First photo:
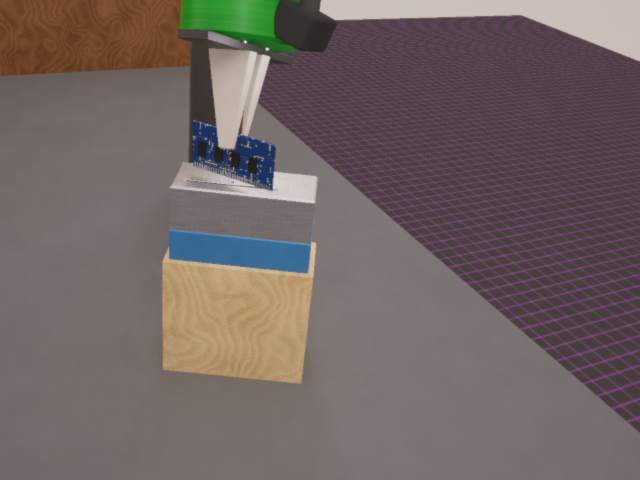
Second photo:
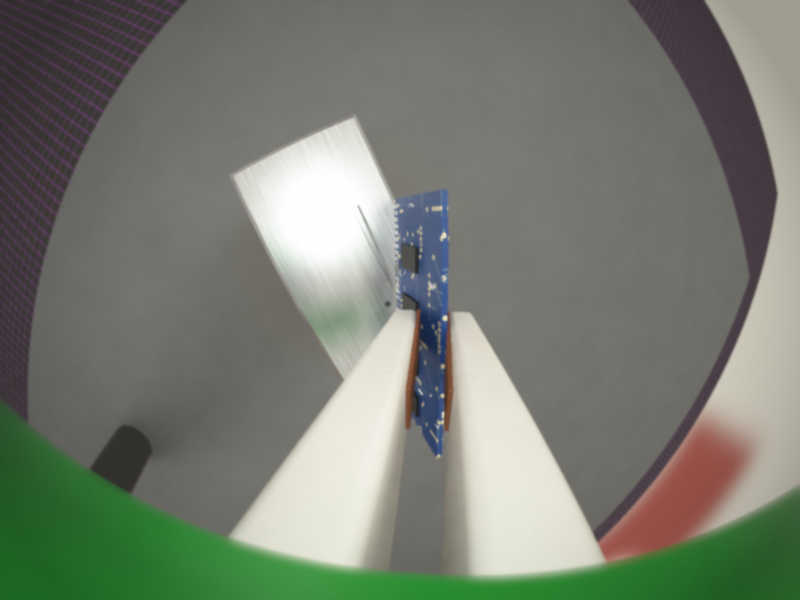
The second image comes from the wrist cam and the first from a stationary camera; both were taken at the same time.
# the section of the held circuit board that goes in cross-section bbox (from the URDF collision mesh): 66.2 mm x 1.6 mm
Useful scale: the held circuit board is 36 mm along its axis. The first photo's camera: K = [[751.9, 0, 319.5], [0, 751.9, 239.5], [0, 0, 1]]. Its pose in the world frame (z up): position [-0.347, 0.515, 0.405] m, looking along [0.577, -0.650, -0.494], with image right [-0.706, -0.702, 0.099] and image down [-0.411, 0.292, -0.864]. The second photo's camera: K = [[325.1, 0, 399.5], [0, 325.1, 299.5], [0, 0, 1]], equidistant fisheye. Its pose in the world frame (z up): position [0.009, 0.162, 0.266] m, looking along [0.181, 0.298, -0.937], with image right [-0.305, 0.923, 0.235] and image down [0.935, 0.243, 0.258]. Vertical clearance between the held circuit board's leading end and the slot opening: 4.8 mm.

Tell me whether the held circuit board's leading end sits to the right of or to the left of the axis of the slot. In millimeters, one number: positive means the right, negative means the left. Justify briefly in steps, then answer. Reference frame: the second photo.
Leading end at (398, 304), slot at (398, 298)
Gap along the axis ≈ 4.8 mm
Pushed straight in, it lands at (395, 300)
Its miss has a component of 3.5 px to the left
Scale that way ≈ 2.92 px/mm
Offset = 3.5 / 2.92 = 1.2 mm
So: -1.2
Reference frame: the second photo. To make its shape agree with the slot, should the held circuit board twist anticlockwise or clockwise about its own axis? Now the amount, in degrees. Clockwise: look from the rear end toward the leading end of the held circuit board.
23° anticlockwise
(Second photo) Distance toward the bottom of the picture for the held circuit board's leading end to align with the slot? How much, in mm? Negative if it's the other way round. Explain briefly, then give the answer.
Leading end at (398, 304), slot at (398, 298)
Gap along the axis ≈ 4.8 mm
Pushed straight in, it lands at (395, 300)
Its miss has a component of 2.0 px toward the bottom of the picture
Scale that way ≈ 2.88 px/mm
Offset = 2.0 / 2.88 = 0.7 mm
So: -0.7
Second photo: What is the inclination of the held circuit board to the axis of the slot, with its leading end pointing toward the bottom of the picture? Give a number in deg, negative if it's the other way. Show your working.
Leading end at (398, 304)
30 mm back along its center line: (433, 335)
If it were straight, that would be at (428, 338)
The difference has a component of 2.4 px toward the top of the picture
At about 3.92 px/mm, that's 2.4 / 3.92 = 0.6 mm
Its rear end leans asin(0.6 / 30) = 1° that way, so its leading end points toward the bottom of the picture
So: 1
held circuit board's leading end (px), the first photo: (232, 178)
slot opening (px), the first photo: (231, 184)
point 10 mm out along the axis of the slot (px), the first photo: (232, 172)
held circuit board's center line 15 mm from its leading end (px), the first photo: (232, 159)
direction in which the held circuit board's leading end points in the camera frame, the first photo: [-0.10, 0.84, 0.54]
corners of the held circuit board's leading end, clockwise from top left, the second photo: (393, 203), (398, 203), (402, 390), (398, 391)
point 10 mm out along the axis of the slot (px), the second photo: (406, 306)
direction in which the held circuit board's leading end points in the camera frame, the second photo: [-0.28, -0.24, 0.93]
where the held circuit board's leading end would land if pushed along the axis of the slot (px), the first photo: (231, 184)
